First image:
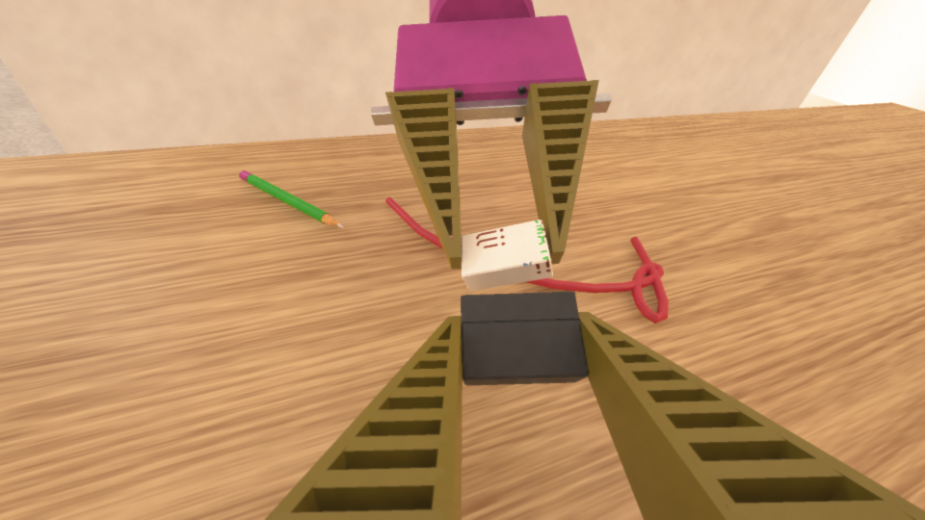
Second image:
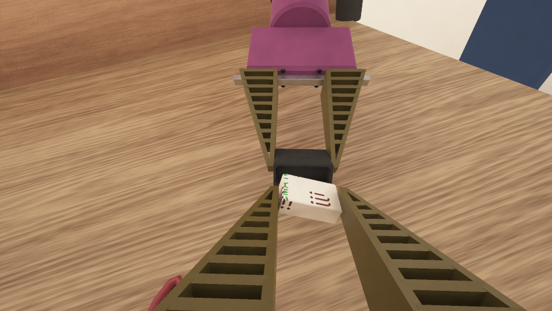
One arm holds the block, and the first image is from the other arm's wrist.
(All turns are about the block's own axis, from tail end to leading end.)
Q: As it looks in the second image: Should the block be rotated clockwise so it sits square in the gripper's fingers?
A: no
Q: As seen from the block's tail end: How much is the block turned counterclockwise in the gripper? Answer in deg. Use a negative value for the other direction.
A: -14.0
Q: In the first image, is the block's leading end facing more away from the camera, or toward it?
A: toward
